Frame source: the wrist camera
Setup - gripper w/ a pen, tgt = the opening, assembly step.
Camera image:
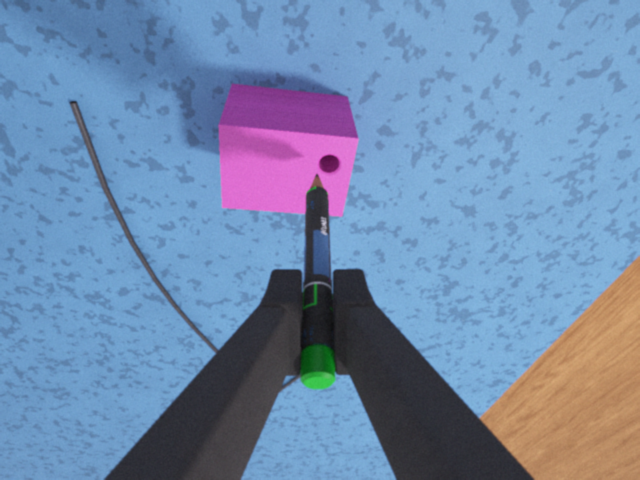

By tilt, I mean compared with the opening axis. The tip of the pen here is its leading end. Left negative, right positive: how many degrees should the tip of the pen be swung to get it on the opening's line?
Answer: -3°
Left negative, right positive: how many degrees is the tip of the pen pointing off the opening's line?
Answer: 3°
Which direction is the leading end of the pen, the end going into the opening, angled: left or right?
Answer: right
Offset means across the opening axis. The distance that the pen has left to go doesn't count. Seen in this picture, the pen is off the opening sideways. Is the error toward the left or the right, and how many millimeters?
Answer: Toward the left, 6.4 mm
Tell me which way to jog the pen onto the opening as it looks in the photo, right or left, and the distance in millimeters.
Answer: Right, 6.4 millimeters
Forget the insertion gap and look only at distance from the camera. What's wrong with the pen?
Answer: Too close to the camera.
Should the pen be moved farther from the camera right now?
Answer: Yes
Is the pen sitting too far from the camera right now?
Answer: No
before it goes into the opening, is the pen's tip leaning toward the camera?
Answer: yes
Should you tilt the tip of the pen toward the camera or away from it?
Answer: away
